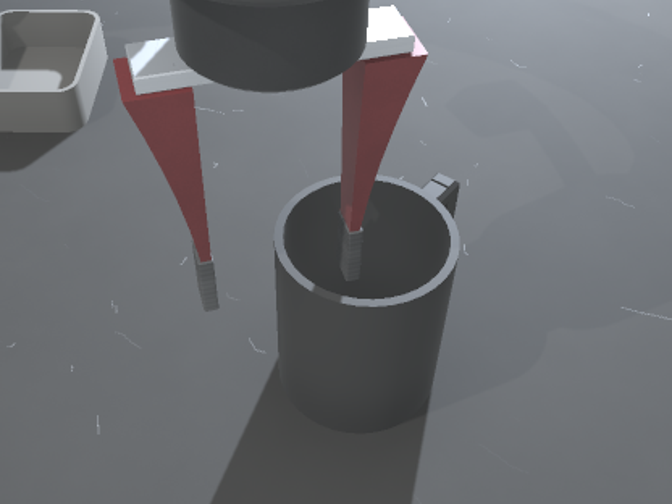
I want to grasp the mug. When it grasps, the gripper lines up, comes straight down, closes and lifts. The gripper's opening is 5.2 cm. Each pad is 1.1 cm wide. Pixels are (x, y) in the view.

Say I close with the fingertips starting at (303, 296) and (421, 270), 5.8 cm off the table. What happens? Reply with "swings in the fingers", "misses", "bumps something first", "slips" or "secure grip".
bumps something first
